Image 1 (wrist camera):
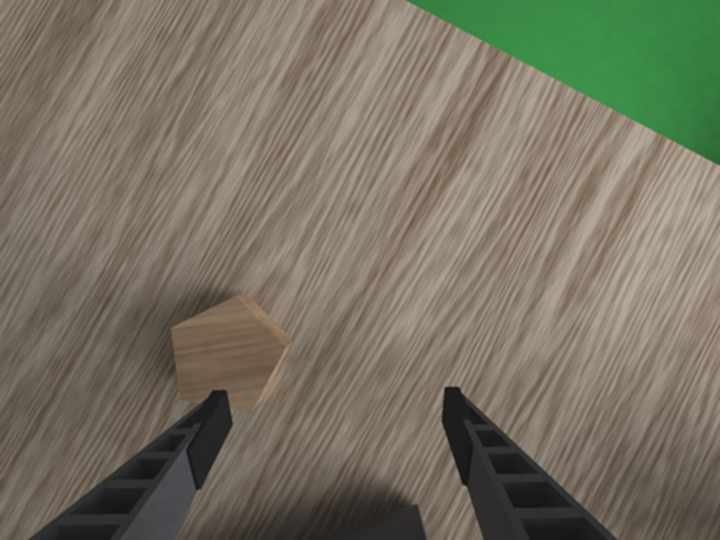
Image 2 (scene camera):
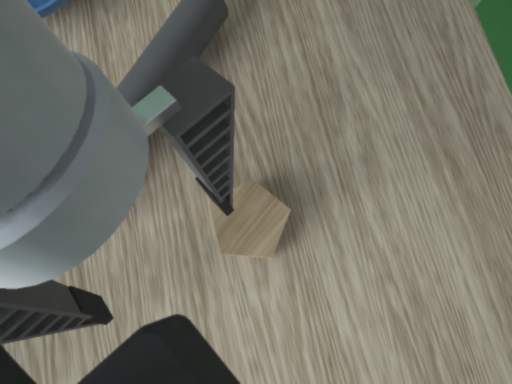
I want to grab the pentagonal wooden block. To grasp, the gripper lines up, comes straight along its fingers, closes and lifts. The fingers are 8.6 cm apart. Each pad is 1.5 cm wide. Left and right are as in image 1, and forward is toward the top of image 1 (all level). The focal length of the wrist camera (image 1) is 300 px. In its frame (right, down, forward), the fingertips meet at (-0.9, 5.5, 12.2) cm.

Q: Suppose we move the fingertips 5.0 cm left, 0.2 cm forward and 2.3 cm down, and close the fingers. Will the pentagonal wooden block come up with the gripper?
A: Yes
